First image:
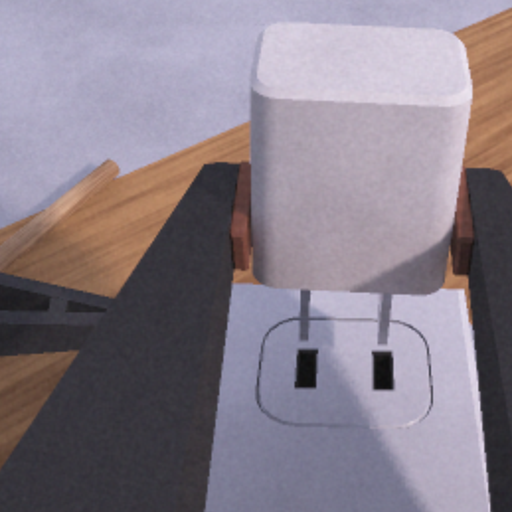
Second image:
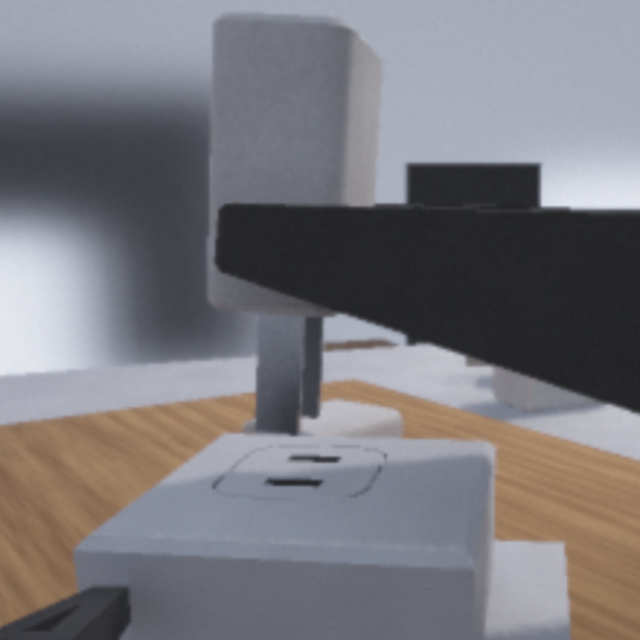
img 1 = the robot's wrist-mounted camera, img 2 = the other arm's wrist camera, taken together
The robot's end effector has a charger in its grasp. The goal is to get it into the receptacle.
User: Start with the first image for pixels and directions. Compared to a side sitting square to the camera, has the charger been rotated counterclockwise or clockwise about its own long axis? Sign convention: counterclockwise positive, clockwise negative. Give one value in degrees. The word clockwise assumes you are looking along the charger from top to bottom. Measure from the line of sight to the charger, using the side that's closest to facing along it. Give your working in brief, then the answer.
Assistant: Across its bottom, its midline runs from (300, 326) to (386, 331)
Square to the camera, that would run from (300, 325) to (386, 332)
So it's rolled about 2° counterclockwise
Answer: 2
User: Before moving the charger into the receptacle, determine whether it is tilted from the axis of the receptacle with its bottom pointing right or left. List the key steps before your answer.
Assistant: Bottom at (343, 328)
50 mm back along its center line: (360, 78)
If it were straight, that would be at (348, 63)
The difference has a component of 11.7 px right
At about 7.31 px/mm, that's 11.7 / 7.31 = 1.6 mm
Its top leans asin(1.6 / 50) = 2° that way, so its bottom points left
Answer: left
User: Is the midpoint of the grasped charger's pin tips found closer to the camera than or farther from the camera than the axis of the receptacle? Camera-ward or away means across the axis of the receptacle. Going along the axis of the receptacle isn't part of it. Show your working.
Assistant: The first image: bottom at (343, 328), receptacle at (344, 369)
The second image: bottom at (288, 424), receptacle at (304, 469)
Let g be the gap along the axis, d the offset away from the first image's camera, and s the offset to the right in the first image
s ≈ -0.4 mm
In the first image it looks 6.2 mm out along the axis: 0.67 g + 0.74 d = 6.2
In the second image it looks 6.8 mm out along the axis: 0.96 g + 0.07 d + 0.27 s = 6.8
Solving: g = 7.1 mm, d = 2.0 mm
Answer: farther
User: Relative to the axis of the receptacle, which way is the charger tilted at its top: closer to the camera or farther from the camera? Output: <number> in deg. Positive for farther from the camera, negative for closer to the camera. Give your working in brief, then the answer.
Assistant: If it were straight, the charger would be seen about 45° from end-on
It's seen about 40° from end-on
Its top leans 45 - 40 = 5° closer to the camera, so its bottom points farther from the camera
Answer: -5
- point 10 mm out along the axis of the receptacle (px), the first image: (345, 324)
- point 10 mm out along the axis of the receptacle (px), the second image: (301, 405)
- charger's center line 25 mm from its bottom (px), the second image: (296, 253)
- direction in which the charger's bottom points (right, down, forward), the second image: [-0.07, 0.96, 0.26]
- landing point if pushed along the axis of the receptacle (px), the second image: (290, 470)
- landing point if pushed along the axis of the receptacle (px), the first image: (342, 359)
